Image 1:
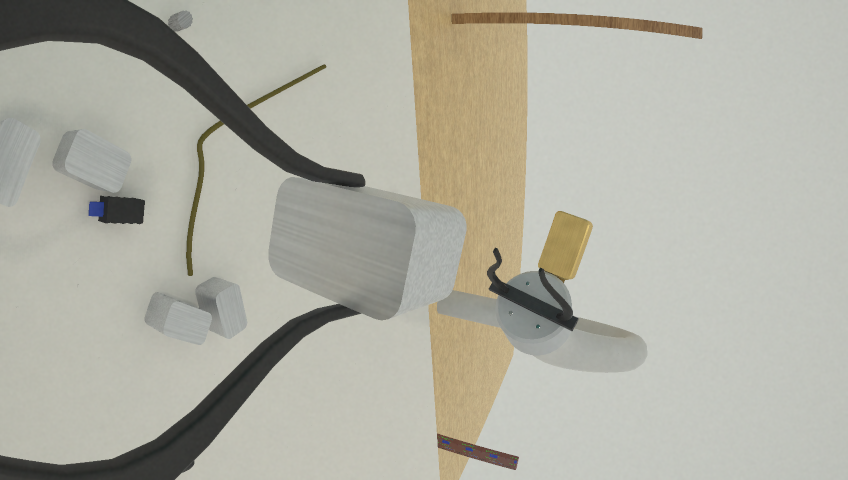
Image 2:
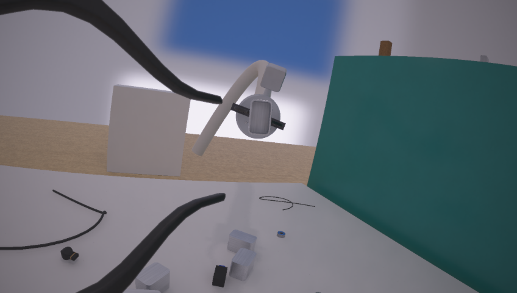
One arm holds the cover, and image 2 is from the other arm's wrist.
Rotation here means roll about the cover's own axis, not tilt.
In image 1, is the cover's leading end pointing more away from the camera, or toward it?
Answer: away
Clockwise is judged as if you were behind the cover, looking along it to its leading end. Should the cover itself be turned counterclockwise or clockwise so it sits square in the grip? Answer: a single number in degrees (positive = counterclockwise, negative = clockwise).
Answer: +16.0
